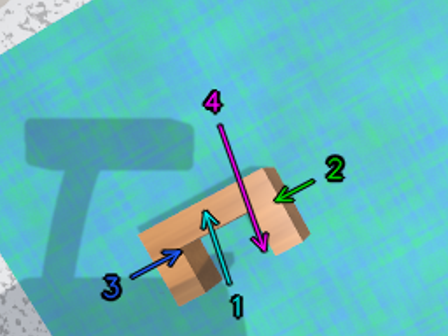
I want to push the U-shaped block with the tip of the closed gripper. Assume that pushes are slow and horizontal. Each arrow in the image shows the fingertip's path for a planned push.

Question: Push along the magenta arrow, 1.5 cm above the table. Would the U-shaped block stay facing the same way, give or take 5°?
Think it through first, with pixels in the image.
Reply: The push goes from [220, 125] to [264, 249].
In the image, it goes mostly down.
The center of mass is at [224, 227].
The push's line passes right of the center of mass.
Pushing down, right of the center of mass, turns it clockwise.
Answer: No.
